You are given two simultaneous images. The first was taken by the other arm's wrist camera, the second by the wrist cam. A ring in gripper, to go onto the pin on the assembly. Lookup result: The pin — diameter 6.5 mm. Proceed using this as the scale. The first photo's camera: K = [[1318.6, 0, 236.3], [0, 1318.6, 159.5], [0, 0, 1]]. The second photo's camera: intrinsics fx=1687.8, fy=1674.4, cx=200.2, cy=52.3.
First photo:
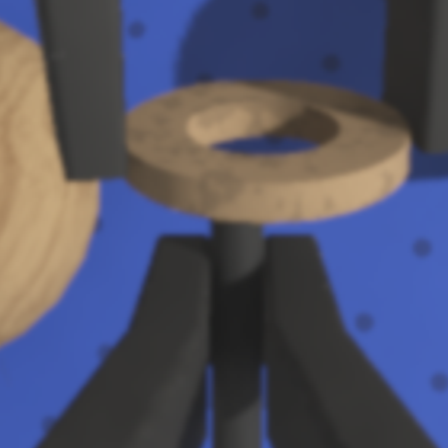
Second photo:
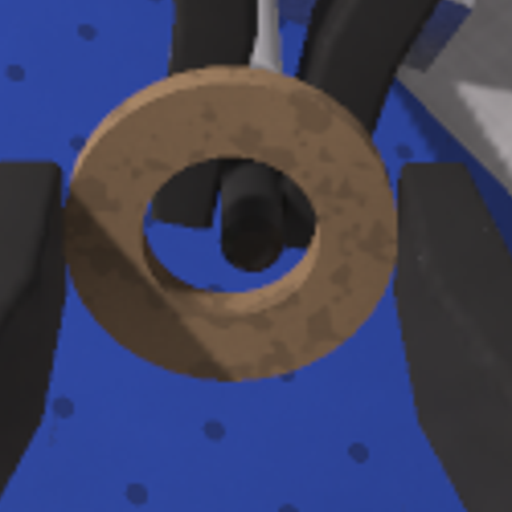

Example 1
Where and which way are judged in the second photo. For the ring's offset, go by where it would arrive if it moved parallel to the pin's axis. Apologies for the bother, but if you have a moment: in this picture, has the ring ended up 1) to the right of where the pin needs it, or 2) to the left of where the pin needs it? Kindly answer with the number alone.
2
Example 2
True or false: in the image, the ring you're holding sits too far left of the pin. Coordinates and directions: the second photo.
True
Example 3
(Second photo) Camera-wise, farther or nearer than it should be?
Nearer
